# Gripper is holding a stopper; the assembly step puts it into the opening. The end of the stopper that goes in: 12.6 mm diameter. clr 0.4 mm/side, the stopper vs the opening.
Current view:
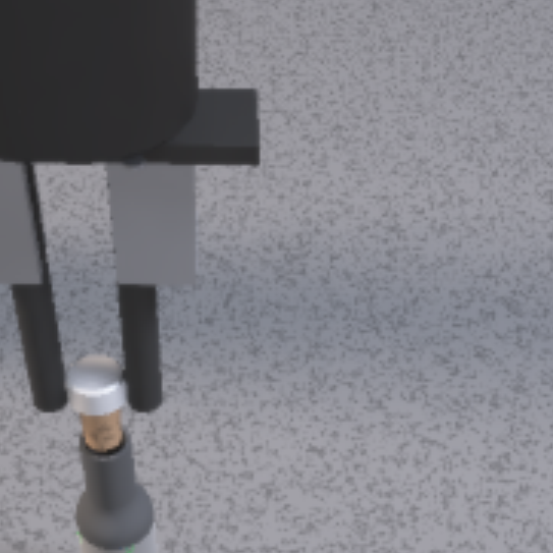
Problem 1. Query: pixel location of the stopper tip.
(103, 437)
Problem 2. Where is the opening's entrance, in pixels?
(105, 439)
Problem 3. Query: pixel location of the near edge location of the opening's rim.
(107, 456)
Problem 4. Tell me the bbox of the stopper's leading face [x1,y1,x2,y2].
[85, 425, 121, 450]
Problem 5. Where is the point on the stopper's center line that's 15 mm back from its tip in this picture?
(98, 402)
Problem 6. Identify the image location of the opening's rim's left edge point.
(84, 442)
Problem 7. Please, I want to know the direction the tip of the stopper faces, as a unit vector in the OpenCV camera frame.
[-0.04, 0.70, 0.71]
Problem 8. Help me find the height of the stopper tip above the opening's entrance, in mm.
6.0
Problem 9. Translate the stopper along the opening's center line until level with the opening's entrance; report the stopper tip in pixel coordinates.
(105, 449)
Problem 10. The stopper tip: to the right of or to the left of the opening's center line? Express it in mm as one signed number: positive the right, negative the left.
-0.4
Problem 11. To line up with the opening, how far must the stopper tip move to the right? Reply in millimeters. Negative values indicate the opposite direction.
+0.4
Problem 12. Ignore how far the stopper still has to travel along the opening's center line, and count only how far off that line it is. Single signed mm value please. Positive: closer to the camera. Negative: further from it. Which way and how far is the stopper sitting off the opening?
3.9
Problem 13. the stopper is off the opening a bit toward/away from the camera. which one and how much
toward, 3.9 mm
